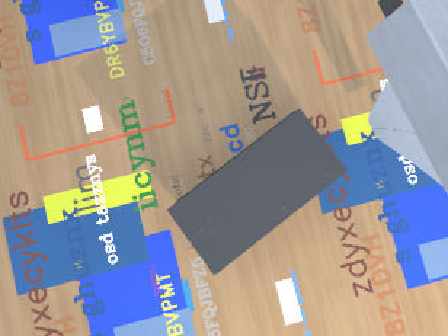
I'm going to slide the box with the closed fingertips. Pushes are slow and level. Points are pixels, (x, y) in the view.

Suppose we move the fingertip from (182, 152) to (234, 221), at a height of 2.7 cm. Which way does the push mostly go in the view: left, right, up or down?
down

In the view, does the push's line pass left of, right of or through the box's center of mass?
Left of it

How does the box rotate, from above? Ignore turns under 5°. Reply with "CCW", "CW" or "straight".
CCW
